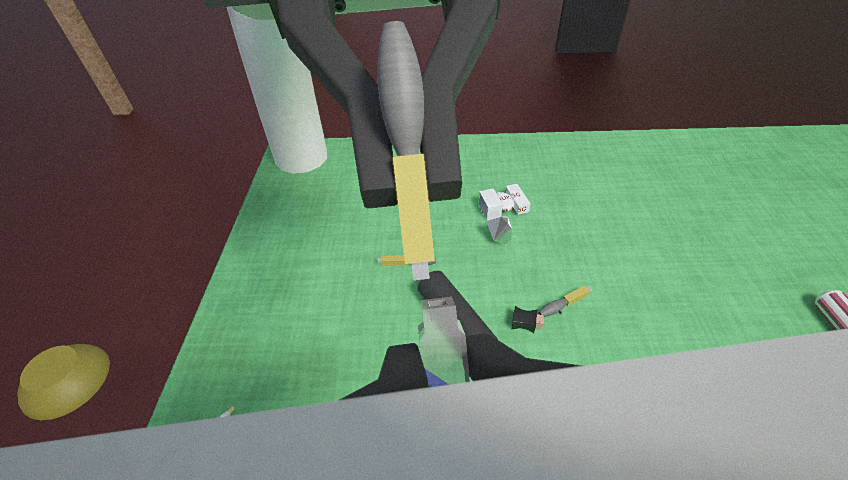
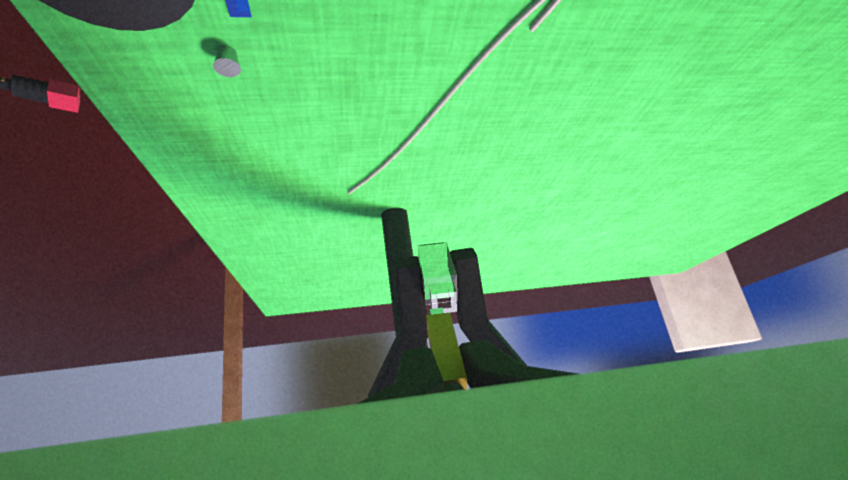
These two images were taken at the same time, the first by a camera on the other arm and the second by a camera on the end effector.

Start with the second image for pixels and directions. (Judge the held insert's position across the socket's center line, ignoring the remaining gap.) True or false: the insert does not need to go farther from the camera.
False
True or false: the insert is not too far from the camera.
True
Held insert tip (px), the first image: (421, 277)
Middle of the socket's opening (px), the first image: (437, 302)
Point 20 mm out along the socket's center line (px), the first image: (429, 224)
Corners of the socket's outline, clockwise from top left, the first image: (428, 301), (445, 299), (446, 304), (429, 306)
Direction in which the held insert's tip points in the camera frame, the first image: [0.10, 0.98, 0.16]
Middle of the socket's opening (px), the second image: (444, 303)
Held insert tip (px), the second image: (436, 313)
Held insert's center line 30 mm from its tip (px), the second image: (452, 388)
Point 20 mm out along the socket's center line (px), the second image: (454, 346)
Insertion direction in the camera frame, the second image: [-0.12, -0.50, 0.86]
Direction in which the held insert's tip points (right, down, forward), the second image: [-0.12, -0.50, 0.86]
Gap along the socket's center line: 6 mm
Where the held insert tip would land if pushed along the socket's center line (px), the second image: (433, 300)
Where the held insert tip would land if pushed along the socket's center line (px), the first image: (423, 302)
